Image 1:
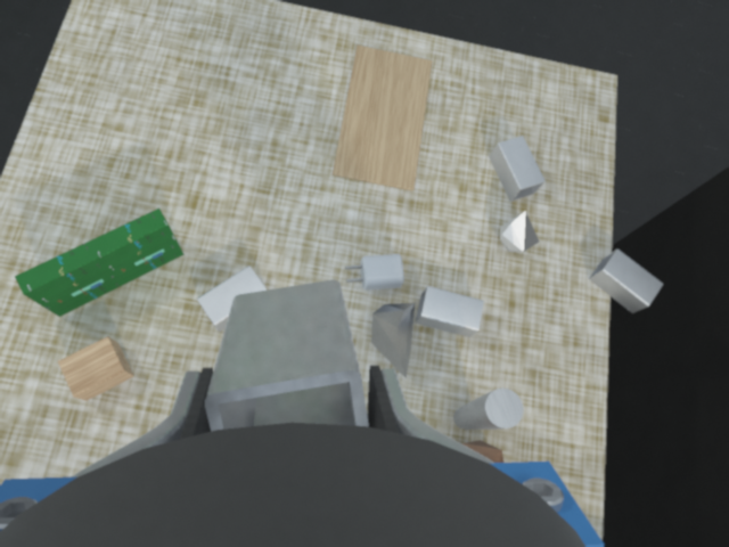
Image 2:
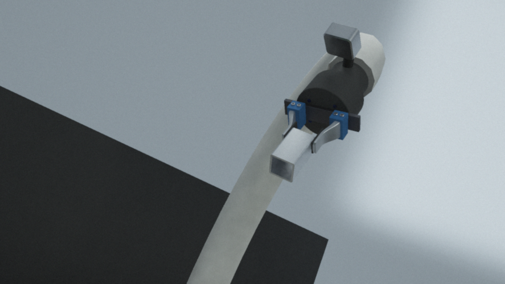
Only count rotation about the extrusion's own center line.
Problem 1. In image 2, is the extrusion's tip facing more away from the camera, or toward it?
Toward
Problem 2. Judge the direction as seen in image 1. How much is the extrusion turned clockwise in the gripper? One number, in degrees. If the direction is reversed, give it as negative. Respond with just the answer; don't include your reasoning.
-10
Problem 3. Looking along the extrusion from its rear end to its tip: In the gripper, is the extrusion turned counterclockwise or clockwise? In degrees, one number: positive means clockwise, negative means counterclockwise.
-10
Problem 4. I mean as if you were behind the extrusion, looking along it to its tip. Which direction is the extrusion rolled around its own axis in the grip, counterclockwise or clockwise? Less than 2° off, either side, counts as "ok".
Counterclockwise
